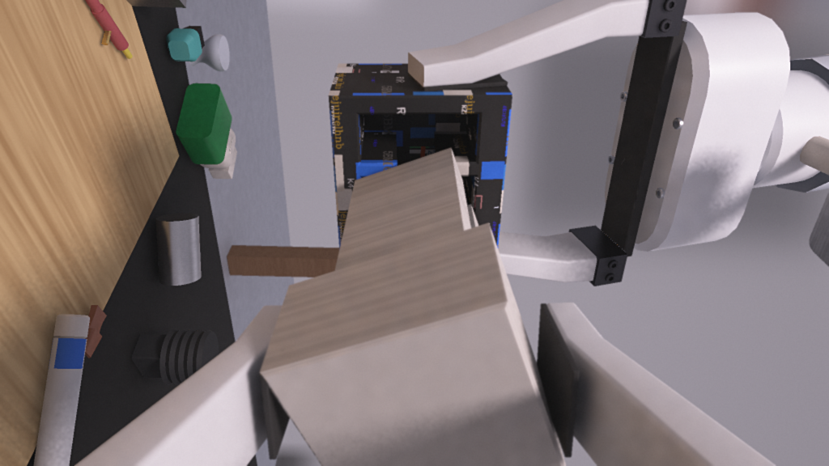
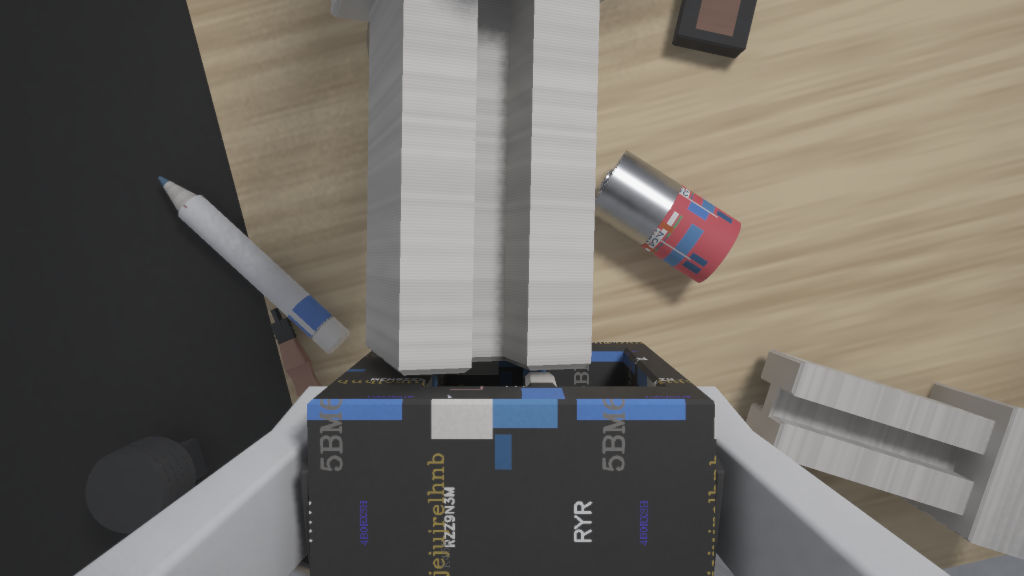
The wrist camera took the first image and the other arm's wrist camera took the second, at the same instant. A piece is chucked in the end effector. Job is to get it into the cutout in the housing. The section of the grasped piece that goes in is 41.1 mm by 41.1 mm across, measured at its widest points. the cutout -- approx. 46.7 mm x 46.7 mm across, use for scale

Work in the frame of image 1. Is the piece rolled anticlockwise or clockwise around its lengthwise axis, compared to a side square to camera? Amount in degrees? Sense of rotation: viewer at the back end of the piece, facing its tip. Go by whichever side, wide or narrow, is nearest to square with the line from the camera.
anticlockwise, 19°

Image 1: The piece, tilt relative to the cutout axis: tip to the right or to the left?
right

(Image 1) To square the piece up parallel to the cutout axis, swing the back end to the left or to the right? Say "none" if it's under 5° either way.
none

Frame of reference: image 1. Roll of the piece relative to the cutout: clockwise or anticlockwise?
anticlockwise

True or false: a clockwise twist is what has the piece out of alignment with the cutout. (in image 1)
False

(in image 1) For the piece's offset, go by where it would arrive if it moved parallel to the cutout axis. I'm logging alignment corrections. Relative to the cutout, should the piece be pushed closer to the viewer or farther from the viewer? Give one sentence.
It should be pushed closer to the viewer.

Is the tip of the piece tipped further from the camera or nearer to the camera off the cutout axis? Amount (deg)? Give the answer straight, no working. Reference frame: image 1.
further, 1°

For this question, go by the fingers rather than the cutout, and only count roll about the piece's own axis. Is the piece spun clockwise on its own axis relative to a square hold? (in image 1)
no
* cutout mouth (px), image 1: [418, 170]
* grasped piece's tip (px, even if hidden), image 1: [419, 206]
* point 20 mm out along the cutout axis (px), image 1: [420, 192]
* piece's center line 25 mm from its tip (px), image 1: [420, 235]
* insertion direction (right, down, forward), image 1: [-0.04, -0.51, 0.86]
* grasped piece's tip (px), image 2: [469, 358]
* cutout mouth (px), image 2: [537, 364]
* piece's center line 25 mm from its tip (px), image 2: [471, 249]
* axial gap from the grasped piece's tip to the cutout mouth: 0.0013 m
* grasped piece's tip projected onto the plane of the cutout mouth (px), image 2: [469, 364]
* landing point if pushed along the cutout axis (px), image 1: [419, 204]

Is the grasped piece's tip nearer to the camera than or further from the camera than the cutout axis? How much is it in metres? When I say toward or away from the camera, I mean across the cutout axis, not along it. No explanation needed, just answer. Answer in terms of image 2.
nearer, 0.0004 m
